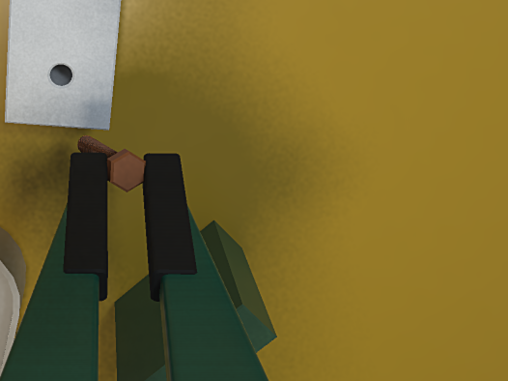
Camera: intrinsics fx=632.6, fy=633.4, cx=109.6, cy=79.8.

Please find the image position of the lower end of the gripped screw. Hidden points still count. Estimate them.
[85, 144]
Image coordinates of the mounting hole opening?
[61, 75]
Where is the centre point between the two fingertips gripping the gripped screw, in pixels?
[124, 166]
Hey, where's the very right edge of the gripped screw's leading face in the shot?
[94, 144]
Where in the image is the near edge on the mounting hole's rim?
[62, 64]
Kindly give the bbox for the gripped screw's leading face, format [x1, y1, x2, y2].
[77, 135, 94, 152]
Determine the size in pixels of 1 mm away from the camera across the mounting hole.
3.0
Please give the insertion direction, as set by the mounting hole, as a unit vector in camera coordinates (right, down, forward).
[-0.01, -0.29, 0.96]
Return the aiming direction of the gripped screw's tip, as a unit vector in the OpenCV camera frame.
[-0.29, -0.07, 0.95]
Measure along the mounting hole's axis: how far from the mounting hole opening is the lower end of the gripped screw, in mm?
3.5 mm
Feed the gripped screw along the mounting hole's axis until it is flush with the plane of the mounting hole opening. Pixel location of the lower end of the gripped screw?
[86, 140]
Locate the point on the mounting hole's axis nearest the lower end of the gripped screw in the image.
[60, 78]
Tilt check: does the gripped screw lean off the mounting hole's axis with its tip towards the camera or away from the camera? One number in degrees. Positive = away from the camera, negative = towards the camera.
14.5
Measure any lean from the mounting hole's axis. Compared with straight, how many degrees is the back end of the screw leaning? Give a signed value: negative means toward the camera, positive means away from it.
-14.5°
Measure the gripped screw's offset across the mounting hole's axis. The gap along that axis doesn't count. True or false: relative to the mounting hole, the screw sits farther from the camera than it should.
True
